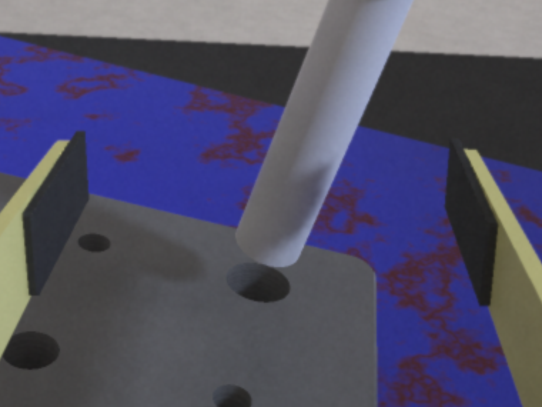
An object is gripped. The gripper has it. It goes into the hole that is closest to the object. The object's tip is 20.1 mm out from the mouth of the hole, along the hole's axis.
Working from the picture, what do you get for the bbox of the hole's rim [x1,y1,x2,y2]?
[226, 262, 290, 302]
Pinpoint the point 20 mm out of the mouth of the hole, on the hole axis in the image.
[271, 224]
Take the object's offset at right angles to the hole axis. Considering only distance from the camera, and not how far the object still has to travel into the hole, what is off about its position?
It is too close to the camera
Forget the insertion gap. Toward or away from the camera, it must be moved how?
Away from the camera
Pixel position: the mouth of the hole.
[258, 281]
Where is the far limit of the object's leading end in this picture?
[272, 224]
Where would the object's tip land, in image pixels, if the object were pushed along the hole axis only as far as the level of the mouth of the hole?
[253, 303]
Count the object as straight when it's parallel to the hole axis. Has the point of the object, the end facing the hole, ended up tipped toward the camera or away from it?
Away from it
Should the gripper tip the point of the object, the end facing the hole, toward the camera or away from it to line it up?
Toward the camera
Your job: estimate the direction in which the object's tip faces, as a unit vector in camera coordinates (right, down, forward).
[-0.33, 0.85, 0.41]
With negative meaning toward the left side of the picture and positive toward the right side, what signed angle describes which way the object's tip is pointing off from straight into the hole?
-8°
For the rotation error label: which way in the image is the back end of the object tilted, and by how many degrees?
Right, 8°
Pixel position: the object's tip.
[267, 243]
